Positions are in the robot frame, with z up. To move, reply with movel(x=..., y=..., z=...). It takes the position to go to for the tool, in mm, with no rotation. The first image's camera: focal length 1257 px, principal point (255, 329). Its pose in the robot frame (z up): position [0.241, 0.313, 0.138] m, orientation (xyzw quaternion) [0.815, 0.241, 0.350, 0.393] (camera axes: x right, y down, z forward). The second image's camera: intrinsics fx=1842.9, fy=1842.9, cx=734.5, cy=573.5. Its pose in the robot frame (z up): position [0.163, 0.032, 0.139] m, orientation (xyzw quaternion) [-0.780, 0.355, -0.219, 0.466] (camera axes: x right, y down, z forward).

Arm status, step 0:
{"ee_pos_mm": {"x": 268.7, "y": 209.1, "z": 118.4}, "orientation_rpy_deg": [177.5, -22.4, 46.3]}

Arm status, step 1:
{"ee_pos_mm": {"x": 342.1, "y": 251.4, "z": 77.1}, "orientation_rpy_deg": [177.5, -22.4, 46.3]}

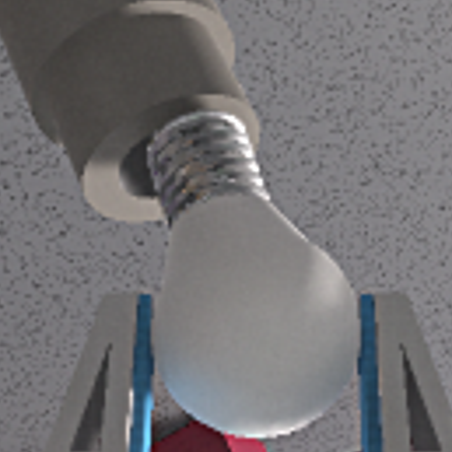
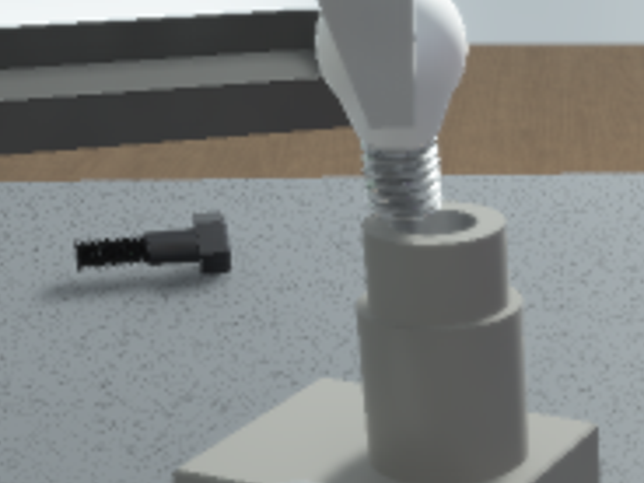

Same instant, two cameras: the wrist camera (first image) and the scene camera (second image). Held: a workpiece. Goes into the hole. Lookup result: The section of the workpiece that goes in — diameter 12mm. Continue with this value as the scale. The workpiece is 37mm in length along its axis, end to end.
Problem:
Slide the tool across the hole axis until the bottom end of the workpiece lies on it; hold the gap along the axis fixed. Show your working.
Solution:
Now at {"x": 342.1, "y": 251.4, "z": 77.1}
Move by {"x": 1.7, "y": -4.9, "z": 0.0}
x: 342.1 + 1.7 = 343.8
y: 251.4 - 4.9 = 246.5
z: 77.1 + 0.0 = 77.1
Final answer: movel(x=343.8, y=246.5, z=77.1)
